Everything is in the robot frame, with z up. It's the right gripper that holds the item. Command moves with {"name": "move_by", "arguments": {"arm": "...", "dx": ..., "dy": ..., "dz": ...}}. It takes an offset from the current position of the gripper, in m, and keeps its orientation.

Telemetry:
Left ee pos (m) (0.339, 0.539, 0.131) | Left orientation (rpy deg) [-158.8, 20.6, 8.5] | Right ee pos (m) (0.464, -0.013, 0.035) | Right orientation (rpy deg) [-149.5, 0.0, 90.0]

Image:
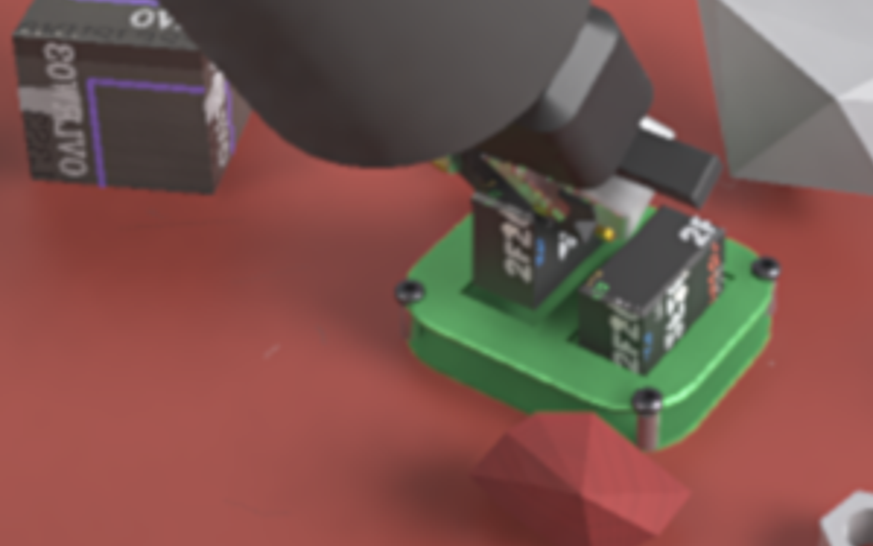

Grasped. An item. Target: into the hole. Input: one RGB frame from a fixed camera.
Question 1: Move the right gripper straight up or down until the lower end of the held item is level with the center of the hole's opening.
{"name": "move_by", "arguments": {"arm": "right", "dx": 0.000, "dy": 0.000, "dz": -0.004}}
